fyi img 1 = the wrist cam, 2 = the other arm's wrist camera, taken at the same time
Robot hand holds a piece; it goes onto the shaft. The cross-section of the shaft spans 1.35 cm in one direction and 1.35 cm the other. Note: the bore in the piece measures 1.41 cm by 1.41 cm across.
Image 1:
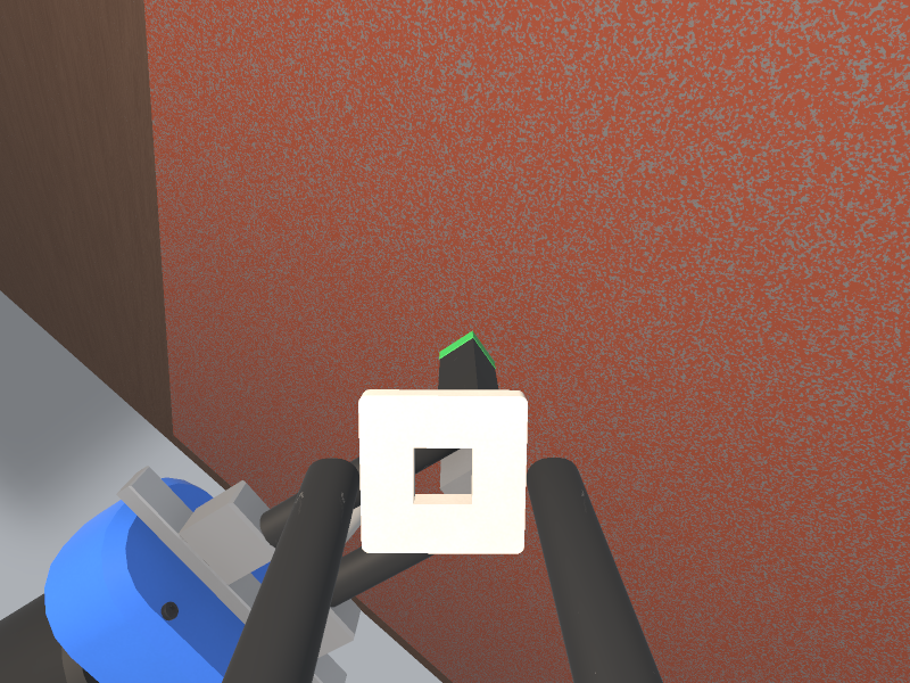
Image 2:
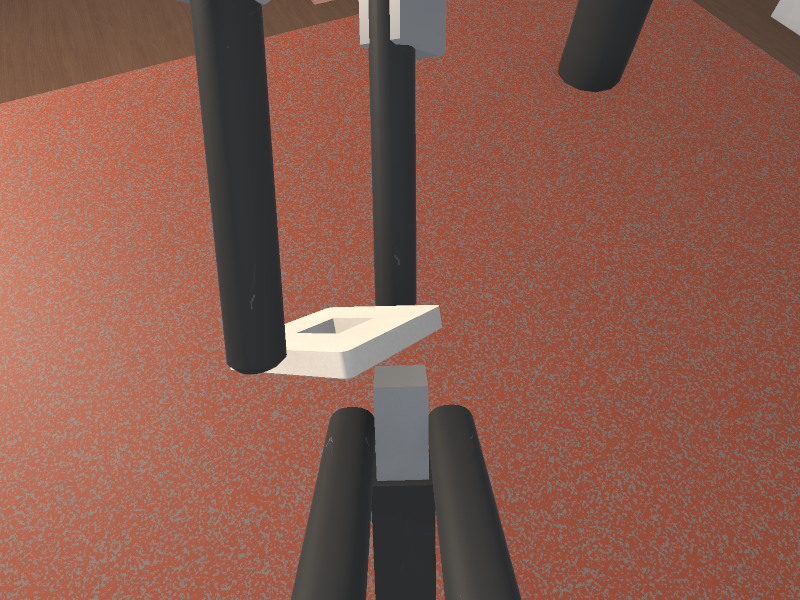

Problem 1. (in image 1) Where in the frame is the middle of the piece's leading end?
(443, 467)

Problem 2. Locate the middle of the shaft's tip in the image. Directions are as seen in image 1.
(475, 494)

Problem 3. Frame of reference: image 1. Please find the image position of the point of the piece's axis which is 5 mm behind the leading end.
(443, 474)

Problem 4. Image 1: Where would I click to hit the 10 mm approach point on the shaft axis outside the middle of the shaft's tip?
(476, 516)

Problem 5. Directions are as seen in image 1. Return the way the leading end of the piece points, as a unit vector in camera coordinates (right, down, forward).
[0.00, -0.17, 0.99]

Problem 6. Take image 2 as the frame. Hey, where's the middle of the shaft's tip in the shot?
(400, 375)

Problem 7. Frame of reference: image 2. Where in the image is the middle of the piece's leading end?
(339, 348)

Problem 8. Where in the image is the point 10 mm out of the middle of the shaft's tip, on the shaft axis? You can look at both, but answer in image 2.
(399, 339)

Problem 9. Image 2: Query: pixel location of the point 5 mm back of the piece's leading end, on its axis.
(336, 329)

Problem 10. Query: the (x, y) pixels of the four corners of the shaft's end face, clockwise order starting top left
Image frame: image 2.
(374, 366), (424, 364), (428, 386), (373, 387)

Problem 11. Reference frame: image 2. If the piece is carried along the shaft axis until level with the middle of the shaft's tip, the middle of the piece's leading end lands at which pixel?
(341, 376)

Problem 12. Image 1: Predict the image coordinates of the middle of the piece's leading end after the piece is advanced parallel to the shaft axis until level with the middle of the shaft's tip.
(444, 451)

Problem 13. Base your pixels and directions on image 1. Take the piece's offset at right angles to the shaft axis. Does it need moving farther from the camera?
Yes.

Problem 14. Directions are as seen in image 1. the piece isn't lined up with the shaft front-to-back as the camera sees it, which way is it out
forward, toward the camera

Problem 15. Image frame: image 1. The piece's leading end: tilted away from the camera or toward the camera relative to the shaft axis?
away

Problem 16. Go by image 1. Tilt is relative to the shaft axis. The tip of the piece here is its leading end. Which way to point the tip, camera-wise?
Toward the camera.

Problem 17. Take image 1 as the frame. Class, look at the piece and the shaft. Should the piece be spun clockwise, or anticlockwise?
anticlockwise

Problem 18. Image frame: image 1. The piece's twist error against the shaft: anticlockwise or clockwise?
The twist error is clockwise.

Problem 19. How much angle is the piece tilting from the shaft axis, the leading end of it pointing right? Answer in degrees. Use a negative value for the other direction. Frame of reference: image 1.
-0.1

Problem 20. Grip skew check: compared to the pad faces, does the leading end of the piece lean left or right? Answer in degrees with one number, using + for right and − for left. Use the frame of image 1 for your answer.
1.1

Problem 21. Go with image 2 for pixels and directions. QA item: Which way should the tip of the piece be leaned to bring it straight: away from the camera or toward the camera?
The tip should be leaned 5.6° away from the camera.
